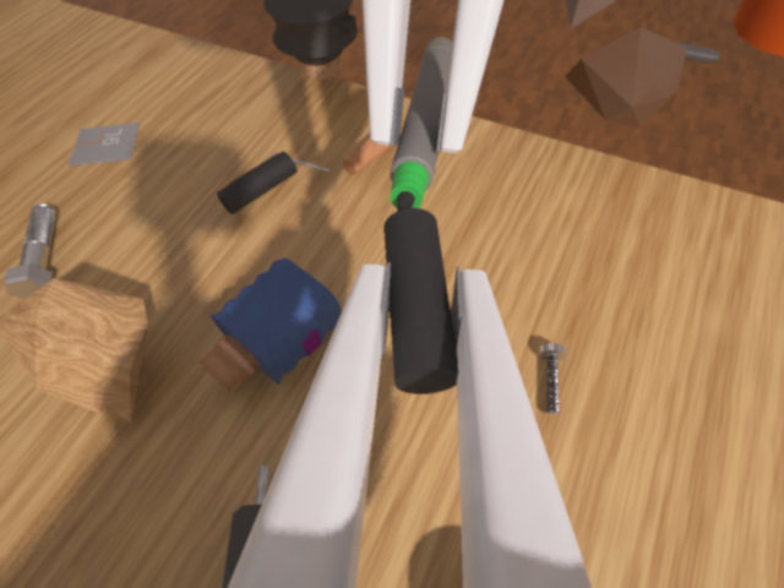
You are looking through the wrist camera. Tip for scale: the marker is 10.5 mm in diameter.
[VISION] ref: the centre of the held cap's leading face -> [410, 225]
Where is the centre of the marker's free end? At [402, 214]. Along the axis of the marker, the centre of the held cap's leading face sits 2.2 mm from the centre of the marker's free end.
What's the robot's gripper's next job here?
Tilt the held cap's rear end 14° to the left and 8° toward the viewer, pivoting on its leading end. Move the held cap 2.9 mm to the left and 1.4 mm toward the viewer. Then guide it straight on.
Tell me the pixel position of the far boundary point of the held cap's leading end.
[405, 242]
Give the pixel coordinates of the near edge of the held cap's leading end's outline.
[415, 207]
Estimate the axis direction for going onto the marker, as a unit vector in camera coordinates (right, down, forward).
[0.16, -0.73, 0.67]
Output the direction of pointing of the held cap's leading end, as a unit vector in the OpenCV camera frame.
[-0.06, -0.84, 0.54]
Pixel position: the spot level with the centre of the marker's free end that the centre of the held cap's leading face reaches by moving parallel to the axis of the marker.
[411, 220]
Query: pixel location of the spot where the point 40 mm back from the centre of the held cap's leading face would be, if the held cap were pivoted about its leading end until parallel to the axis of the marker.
[385, 340]
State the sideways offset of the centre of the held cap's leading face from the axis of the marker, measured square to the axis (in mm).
3.2 mm
